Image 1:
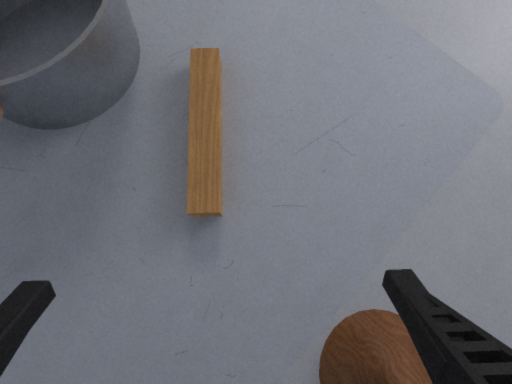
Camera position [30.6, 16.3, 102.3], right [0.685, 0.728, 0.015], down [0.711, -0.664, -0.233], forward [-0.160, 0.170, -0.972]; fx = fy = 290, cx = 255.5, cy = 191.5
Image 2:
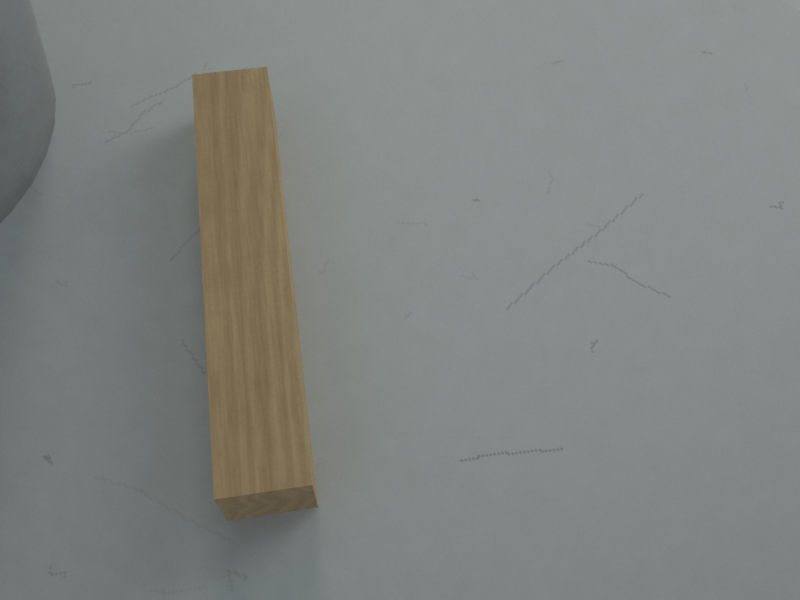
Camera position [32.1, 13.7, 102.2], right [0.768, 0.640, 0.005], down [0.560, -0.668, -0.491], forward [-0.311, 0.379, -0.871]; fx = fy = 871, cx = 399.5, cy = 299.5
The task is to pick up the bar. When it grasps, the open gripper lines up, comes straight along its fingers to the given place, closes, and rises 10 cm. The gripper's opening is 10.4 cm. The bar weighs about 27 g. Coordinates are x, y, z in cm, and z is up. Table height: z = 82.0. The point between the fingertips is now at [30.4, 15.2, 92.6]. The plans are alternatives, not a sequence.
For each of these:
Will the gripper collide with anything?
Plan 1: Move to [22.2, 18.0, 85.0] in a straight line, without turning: No
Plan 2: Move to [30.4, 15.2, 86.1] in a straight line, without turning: No
